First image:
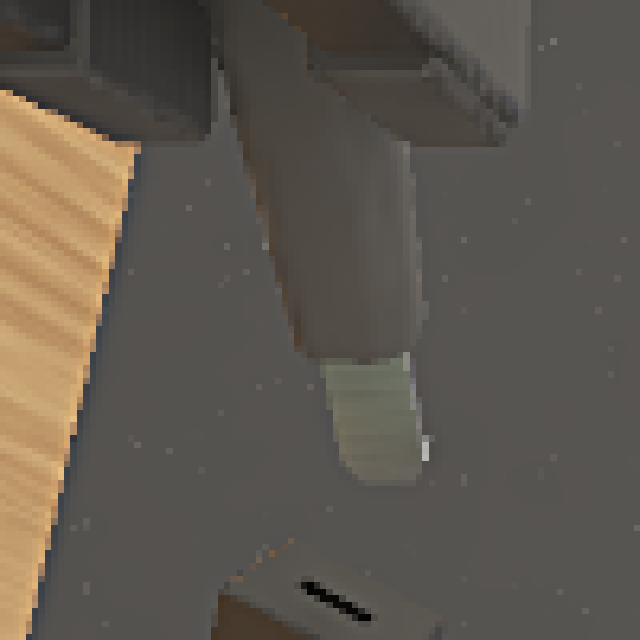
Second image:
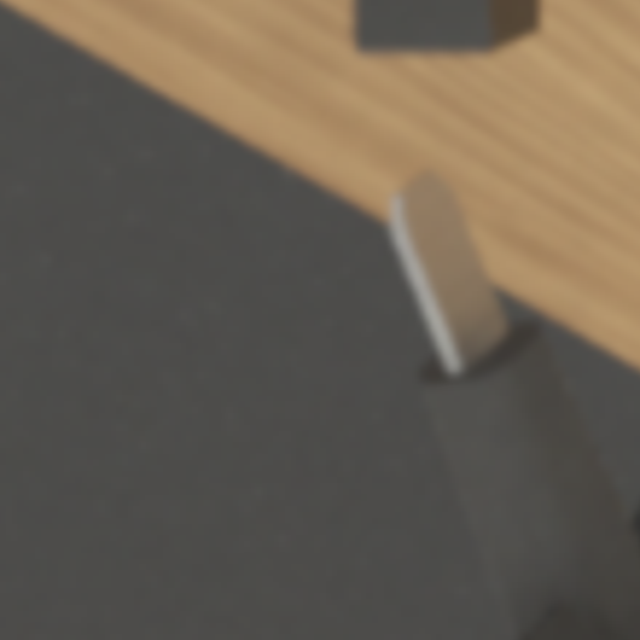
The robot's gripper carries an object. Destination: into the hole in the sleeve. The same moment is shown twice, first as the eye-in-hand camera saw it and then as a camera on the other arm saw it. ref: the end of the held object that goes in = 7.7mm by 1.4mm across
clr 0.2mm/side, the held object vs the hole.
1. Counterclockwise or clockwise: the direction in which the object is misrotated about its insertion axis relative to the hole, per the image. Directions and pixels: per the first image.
counterclockwise
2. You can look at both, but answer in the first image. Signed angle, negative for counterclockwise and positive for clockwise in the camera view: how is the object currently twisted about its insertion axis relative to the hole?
-22°
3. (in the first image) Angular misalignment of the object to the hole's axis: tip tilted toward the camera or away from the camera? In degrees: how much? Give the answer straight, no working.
8° away
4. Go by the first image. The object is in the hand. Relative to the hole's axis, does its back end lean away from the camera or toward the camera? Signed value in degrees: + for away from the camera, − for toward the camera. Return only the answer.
-8
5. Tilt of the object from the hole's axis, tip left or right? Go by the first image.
right
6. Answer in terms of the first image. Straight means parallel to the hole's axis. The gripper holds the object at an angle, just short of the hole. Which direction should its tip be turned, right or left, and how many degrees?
Left, 18 degrees
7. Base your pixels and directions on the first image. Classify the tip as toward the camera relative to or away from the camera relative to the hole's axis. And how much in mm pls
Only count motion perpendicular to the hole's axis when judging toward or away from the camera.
3 mm away
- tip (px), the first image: (388, 480)
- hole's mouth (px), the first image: (335, 601)
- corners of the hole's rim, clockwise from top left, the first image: (295, 586), (306, 578), (375, 616), (365, 624)
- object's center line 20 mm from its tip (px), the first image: (356, 306)
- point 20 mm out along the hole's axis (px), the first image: (374, 427)
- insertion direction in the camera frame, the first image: [-0.27, 0.82, 0.50]
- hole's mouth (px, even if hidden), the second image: (452, 43)
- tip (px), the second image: (412, 181)
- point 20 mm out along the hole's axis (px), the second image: (463, 263)
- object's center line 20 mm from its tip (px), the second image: (489, 372)
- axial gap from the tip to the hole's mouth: 12 mm
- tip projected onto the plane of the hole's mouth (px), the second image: (405, 43)
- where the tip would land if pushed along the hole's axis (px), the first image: (364, 584)
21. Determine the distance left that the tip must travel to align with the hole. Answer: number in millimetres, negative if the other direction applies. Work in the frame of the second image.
-4
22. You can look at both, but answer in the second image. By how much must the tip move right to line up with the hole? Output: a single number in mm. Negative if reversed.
+4
